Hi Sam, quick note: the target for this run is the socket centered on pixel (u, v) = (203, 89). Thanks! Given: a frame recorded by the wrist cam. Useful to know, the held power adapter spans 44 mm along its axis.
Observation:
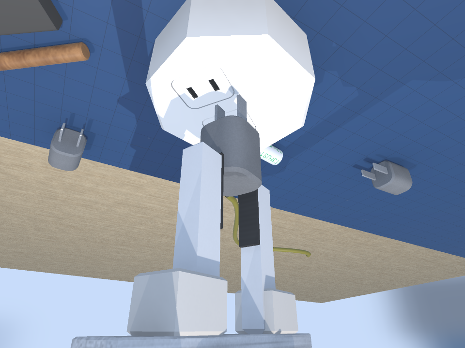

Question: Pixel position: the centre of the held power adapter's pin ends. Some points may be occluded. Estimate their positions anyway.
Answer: [230, 102]

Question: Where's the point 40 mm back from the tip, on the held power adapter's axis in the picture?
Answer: [230, 176]

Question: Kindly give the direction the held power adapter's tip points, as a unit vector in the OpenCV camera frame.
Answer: [0.00, -0.89, 0.46]

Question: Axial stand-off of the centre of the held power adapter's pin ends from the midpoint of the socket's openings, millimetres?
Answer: 12.1 mm

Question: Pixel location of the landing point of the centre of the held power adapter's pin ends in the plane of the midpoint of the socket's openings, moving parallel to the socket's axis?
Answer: [230, 85]

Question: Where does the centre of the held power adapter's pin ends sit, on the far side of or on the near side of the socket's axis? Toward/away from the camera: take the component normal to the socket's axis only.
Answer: Near side

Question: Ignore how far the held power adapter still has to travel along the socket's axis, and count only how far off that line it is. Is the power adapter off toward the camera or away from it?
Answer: toward

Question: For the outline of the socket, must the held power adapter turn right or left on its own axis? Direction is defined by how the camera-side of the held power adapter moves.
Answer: Right

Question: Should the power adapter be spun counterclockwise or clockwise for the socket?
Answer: Clockwise

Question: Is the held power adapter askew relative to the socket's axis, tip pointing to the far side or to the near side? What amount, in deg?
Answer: Near side, 4 degrees

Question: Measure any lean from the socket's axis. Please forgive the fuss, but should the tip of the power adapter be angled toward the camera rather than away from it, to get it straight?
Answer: No

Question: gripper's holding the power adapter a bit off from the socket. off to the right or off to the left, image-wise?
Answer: to the right

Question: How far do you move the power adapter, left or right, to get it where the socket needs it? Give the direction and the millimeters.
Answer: 13.9 mm left
